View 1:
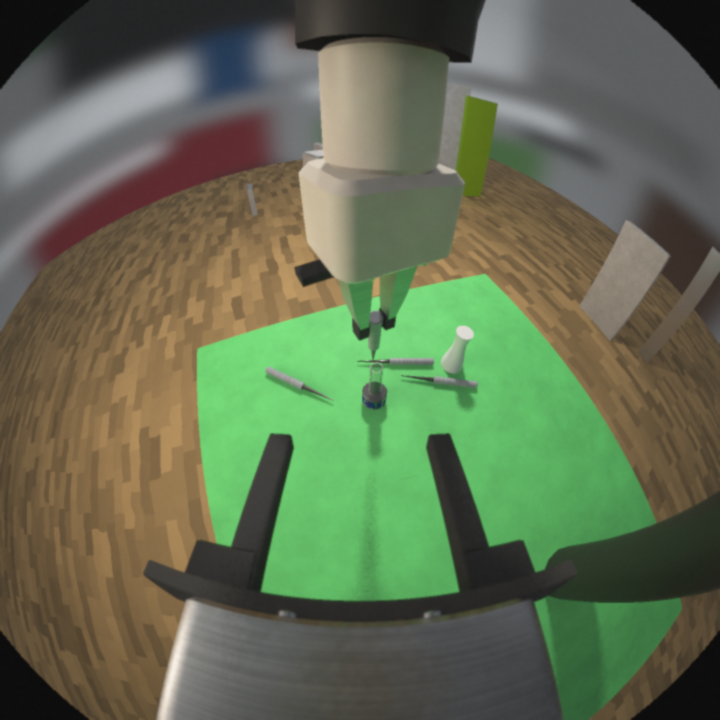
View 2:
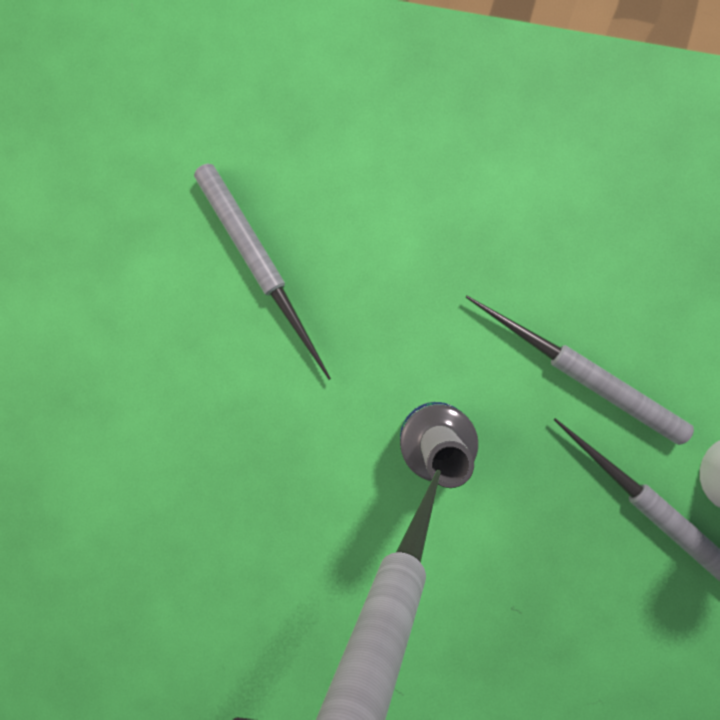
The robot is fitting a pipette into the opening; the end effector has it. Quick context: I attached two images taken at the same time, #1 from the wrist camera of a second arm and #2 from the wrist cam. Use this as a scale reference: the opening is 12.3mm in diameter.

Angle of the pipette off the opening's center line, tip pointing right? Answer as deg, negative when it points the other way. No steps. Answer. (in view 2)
13

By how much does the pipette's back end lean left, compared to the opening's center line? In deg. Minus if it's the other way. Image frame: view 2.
13

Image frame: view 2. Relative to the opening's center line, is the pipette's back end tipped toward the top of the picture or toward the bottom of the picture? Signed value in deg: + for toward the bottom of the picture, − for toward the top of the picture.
18

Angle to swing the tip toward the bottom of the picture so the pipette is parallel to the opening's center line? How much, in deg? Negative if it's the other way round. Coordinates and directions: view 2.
18

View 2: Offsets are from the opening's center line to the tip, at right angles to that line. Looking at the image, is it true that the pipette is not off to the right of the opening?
Yes

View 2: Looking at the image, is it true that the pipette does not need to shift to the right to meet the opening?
No

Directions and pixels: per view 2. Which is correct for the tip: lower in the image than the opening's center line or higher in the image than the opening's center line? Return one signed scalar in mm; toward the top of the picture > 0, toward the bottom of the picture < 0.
1

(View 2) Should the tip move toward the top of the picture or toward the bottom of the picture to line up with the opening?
down

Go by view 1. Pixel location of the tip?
(372, 359)

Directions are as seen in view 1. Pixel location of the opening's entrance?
(376, 367)

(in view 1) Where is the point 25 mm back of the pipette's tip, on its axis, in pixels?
(373, 352)

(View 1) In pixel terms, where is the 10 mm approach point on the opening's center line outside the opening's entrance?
(377, 362)

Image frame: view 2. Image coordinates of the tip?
(438, 471)

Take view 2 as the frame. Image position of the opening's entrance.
(450, 464)

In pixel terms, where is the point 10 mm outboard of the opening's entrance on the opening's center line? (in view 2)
(453, 470)

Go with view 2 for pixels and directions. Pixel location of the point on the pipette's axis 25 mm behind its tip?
(422, 515)

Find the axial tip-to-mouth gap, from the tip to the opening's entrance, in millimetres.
19

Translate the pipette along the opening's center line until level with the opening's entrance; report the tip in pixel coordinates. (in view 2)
(434, 461)

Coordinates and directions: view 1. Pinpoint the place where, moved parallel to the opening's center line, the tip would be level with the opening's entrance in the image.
(372, 369)
